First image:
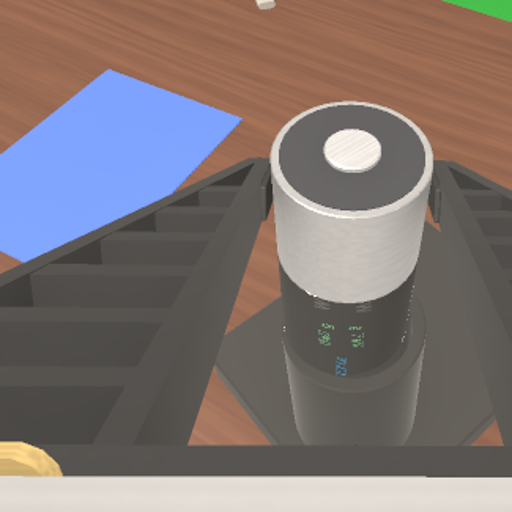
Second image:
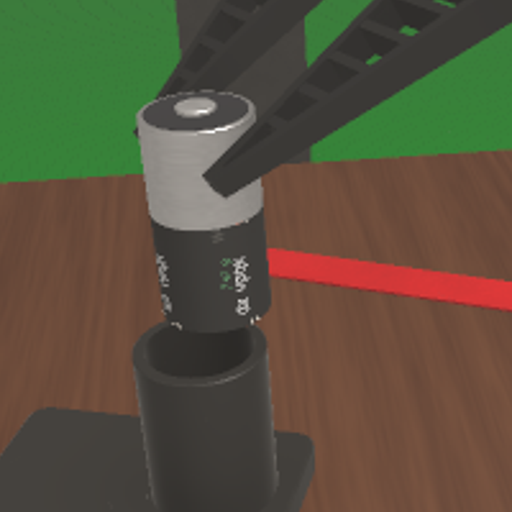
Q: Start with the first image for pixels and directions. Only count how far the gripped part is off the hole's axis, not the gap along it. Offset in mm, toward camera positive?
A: 5.0 mm

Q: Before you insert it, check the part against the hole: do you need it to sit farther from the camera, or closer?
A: Farther

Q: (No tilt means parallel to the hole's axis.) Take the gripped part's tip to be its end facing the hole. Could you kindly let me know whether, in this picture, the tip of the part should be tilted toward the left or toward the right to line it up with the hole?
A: The tip should be tilted toward the right.

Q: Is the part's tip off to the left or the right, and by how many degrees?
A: The left, 2°

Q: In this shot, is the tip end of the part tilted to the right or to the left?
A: It's tilted to the left.

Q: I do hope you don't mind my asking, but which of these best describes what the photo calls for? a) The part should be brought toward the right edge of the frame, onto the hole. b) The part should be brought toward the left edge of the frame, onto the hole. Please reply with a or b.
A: a

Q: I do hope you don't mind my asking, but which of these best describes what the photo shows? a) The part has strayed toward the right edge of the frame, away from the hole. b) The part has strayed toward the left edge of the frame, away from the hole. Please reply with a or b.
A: b

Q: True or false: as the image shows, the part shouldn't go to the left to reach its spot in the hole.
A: True
